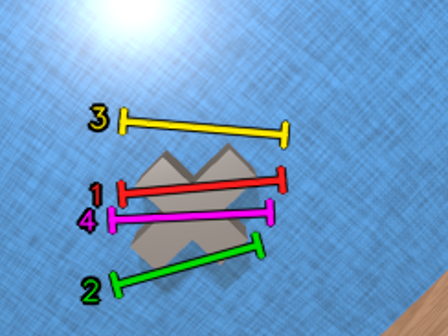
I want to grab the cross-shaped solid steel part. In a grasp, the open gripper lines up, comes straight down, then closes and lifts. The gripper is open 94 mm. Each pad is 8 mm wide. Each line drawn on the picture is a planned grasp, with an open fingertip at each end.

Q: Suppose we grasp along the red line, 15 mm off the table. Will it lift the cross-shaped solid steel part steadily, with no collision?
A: Yes.
